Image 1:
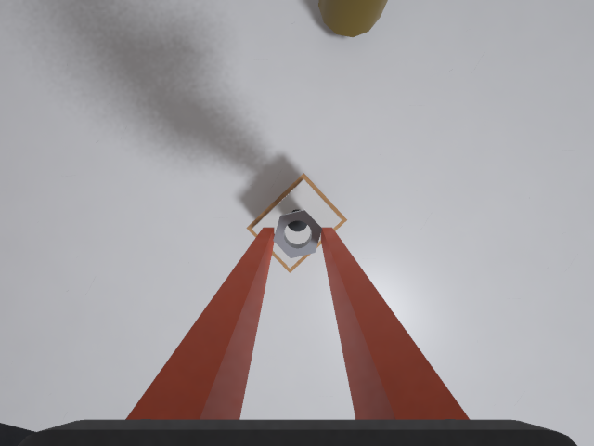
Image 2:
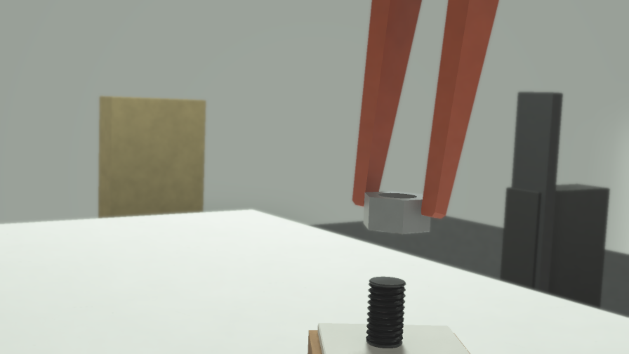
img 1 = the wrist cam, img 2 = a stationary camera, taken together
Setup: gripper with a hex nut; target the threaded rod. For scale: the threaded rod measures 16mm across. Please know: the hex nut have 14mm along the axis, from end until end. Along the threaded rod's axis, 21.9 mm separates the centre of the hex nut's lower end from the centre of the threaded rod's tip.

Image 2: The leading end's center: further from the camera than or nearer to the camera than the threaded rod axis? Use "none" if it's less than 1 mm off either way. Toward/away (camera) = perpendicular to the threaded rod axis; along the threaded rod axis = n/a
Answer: further
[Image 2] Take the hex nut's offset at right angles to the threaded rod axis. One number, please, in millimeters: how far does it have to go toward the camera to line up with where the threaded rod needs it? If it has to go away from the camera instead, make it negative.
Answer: +4.1 mm
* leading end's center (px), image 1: (297, 231)
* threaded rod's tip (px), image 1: (297, 221)
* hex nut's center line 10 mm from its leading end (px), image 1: (297, 233)
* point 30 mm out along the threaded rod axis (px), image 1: (297, 225)
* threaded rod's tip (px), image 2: (387, 280)
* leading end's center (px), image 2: (395, 227)
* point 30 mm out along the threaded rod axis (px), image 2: (391, 209)
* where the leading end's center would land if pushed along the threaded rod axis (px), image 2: (393, 278)
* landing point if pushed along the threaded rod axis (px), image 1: (297, 227)
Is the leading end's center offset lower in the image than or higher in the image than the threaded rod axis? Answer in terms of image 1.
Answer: lower
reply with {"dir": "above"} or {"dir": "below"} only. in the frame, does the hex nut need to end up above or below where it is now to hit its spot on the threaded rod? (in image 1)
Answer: {"dir": "above"}
